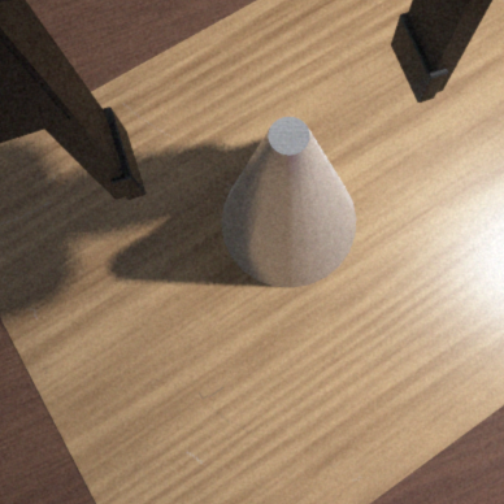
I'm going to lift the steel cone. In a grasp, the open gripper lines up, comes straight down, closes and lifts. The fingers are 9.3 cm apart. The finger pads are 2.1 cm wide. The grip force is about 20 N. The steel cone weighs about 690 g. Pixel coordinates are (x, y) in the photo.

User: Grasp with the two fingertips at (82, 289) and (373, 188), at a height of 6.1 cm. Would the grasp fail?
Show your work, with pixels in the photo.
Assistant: Way in: clear.
The fingers overlap it by 2.1 cm from their tips.
They meet a corner or a slope.
That's too steep for friction to hold.
Answer: Yes
